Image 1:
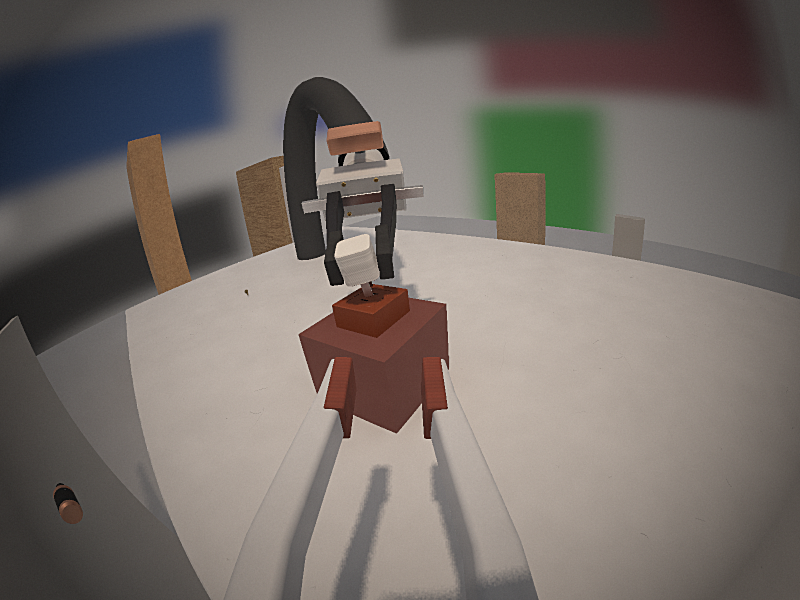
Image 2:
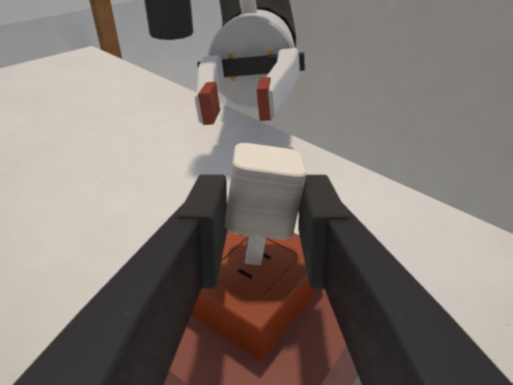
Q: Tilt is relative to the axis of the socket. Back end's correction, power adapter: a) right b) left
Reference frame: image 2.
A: b
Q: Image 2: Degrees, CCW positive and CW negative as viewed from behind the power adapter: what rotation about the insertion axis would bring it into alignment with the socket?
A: -35.9°
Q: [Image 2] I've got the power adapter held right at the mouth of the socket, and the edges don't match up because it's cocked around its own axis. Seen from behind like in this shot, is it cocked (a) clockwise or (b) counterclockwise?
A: b
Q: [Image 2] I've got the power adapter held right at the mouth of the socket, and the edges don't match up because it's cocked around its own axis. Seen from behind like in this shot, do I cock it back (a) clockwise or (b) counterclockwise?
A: a
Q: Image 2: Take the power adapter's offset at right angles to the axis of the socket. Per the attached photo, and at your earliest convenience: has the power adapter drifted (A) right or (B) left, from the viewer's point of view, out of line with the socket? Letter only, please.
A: B
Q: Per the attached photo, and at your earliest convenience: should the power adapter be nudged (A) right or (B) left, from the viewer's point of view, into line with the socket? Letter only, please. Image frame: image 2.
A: A
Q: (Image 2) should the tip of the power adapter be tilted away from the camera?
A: yes
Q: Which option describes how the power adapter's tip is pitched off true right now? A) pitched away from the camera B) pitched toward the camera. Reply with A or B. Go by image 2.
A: B
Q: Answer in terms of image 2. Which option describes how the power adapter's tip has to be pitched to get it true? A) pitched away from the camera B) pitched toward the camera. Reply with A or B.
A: A
